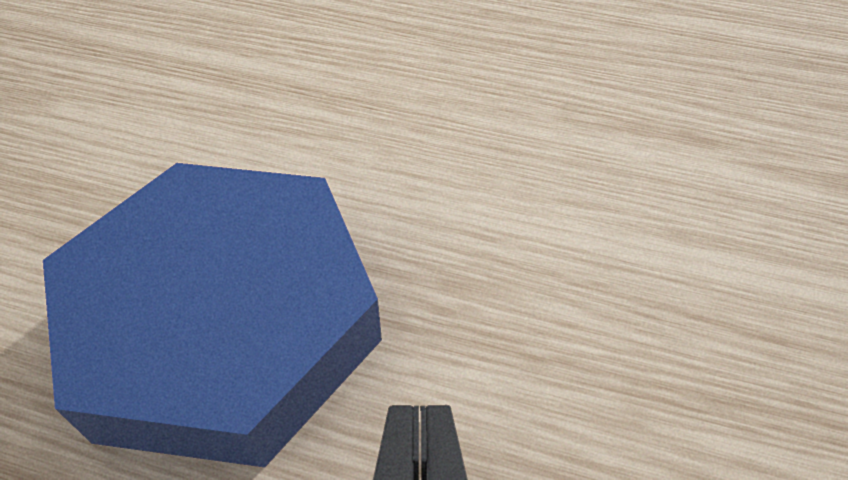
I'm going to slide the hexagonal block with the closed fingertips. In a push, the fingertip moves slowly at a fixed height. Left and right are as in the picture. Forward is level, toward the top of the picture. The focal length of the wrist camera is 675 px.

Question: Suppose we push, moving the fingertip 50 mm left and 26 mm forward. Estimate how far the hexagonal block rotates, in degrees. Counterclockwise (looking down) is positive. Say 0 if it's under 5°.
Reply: -20

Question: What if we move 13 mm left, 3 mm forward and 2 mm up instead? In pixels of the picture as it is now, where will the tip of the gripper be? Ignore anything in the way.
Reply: [352, 410]

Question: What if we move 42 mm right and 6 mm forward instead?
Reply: [639, 396]

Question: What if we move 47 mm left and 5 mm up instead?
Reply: [160, 416]

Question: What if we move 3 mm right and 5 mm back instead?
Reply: [434, 451]
